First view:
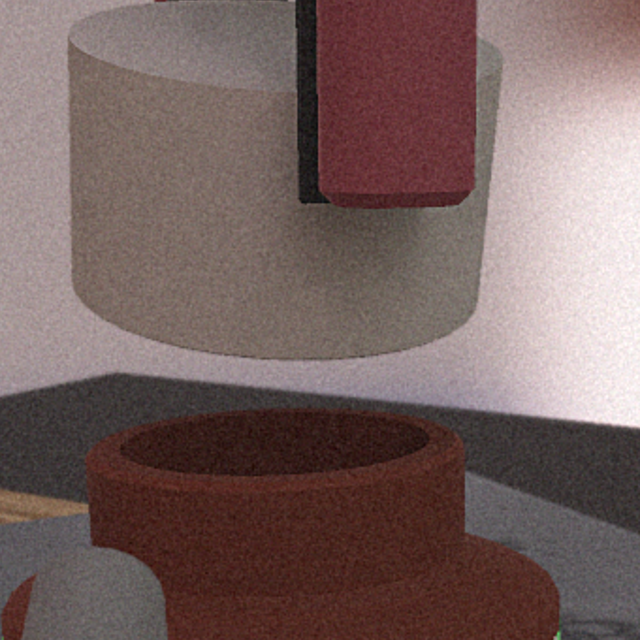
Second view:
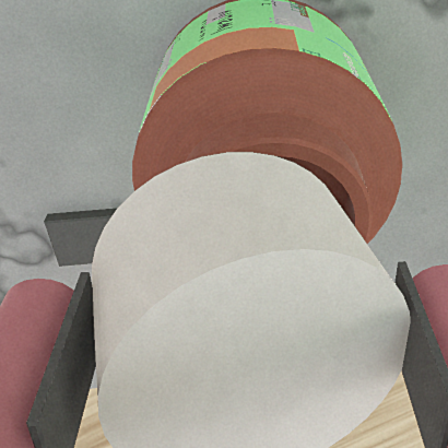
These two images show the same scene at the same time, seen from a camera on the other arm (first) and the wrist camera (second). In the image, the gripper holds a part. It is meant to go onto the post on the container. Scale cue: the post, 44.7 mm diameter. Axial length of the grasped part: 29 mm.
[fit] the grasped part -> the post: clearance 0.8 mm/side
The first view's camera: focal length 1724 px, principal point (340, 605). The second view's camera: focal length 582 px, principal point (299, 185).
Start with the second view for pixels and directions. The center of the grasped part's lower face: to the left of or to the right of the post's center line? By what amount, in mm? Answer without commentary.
10.1 mm left
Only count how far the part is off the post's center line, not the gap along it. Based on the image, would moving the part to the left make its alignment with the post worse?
Yes
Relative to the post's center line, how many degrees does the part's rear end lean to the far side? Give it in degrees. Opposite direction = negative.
-1
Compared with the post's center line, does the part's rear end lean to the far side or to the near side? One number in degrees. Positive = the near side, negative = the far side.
1
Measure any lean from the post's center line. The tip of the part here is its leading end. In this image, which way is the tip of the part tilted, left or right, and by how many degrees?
Left, 13 degrees
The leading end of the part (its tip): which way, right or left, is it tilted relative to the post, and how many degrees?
Left, 13°
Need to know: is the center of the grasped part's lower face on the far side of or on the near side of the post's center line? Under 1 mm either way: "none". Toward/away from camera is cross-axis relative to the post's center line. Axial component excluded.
near side
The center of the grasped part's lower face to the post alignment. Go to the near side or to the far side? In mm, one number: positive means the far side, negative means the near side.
4.1
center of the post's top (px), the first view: (274, 441)
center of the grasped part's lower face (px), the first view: (276, 286)
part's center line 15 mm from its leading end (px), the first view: (281, 163)
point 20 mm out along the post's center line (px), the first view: (267, 270)
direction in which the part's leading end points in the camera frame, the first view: [-0.06, 0.87, 0.49]
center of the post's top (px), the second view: (274, 228)
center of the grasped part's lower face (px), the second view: (226, 264)
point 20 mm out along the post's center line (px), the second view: (279, 289)
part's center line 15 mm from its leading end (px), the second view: (245, 317)
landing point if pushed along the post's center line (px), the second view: (227, 214)
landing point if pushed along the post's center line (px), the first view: (281, 423)
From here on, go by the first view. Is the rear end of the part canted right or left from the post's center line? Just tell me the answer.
right
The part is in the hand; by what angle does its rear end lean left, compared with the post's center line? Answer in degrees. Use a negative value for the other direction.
-5
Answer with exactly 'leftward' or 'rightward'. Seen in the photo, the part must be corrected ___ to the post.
leftward
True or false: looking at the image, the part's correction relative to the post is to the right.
False
